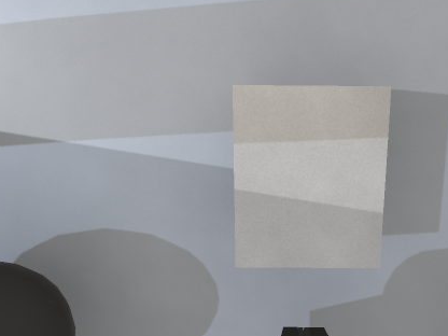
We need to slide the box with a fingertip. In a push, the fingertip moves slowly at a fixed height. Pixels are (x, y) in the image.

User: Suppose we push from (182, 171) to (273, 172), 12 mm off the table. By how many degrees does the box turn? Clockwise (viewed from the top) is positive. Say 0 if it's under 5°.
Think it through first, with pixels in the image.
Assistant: In the image, it goes mostly right.
The center of mass is at (306, 171).
The push's line passes through the center of mass.
Pushing right, through the center of mass, slides it with almost no turn.
Answer: 0
